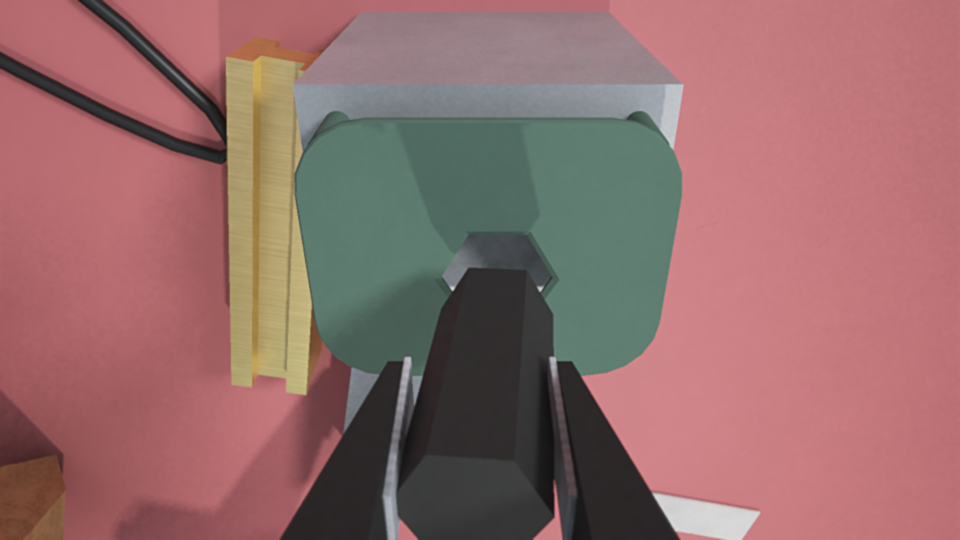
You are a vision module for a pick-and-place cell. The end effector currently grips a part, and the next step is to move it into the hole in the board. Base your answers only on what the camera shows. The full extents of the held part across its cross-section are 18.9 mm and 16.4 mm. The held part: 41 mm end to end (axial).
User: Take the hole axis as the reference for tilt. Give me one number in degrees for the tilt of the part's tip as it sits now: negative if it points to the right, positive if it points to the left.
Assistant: -5°
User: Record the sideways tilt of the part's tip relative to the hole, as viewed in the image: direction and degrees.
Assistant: Right, 5°
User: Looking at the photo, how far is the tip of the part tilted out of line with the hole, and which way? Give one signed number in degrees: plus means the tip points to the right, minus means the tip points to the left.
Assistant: 5°
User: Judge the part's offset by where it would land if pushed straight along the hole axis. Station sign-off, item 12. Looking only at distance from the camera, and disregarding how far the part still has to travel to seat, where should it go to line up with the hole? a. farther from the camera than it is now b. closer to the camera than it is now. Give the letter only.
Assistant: a
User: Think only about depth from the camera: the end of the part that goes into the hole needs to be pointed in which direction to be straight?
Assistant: Toward the camera
